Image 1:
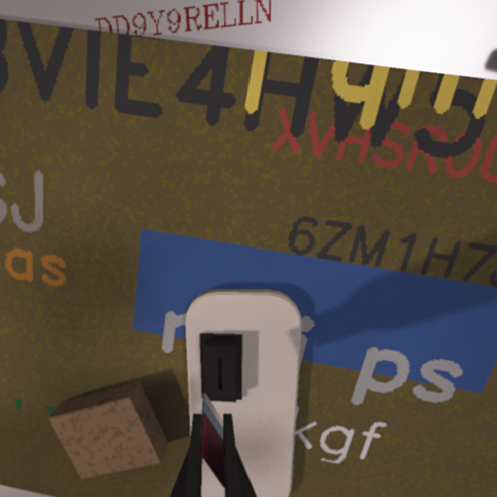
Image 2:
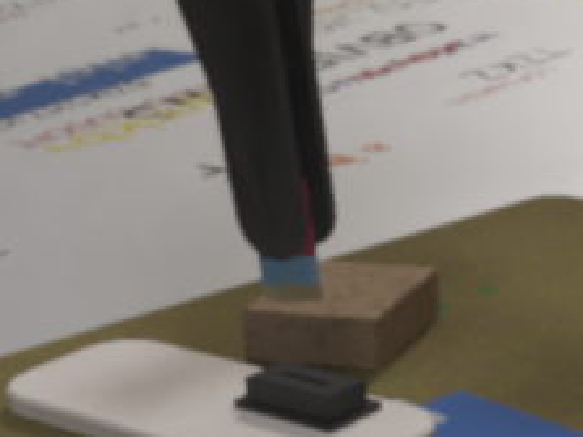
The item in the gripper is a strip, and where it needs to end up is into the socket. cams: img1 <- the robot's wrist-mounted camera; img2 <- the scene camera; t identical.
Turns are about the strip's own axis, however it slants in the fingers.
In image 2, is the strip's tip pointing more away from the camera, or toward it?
away
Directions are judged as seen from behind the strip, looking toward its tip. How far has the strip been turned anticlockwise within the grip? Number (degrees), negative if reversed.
28.7
